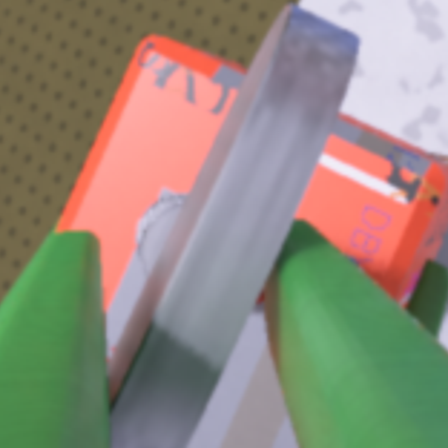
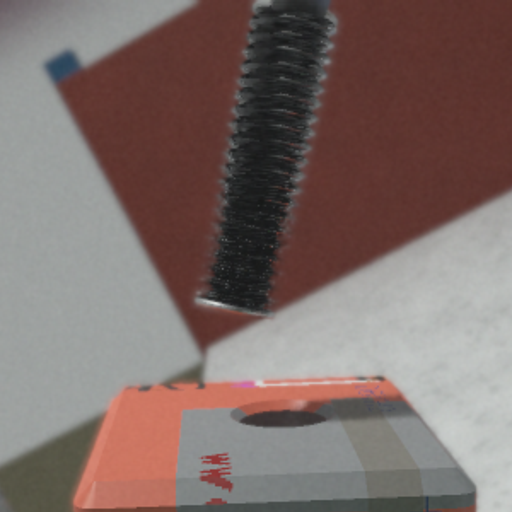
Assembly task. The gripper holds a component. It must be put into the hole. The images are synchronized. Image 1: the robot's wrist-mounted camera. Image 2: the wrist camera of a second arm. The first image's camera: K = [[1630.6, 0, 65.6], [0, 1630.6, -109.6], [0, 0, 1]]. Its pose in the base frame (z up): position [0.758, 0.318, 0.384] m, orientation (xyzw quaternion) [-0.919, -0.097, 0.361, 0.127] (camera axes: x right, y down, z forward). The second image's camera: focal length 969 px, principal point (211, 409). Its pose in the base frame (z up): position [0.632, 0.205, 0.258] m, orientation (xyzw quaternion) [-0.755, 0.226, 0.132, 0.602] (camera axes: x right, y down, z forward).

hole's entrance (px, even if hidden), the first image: (243, 259)
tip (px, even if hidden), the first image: (180, 238)
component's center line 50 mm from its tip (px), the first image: (207, 267)
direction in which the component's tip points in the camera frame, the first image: [0.03, 0.16, 0.99]
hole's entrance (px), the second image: (282, 412)
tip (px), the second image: (234, 311)
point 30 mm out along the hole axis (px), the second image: (277, 150)
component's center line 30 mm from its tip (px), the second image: (289, 44)
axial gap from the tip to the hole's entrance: 12.2 mm
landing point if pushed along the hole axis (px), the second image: (238, 413)
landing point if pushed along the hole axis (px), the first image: (203, 234)

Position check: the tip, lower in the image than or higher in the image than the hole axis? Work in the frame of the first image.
higher

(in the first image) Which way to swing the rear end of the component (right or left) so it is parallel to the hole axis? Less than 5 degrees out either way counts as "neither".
left

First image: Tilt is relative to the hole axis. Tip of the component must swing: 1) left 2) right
2

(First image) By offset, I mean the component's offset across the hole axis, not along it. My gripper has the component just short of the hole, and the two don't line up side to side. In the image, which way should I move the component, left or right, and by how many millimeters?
Right, 4.6 mm
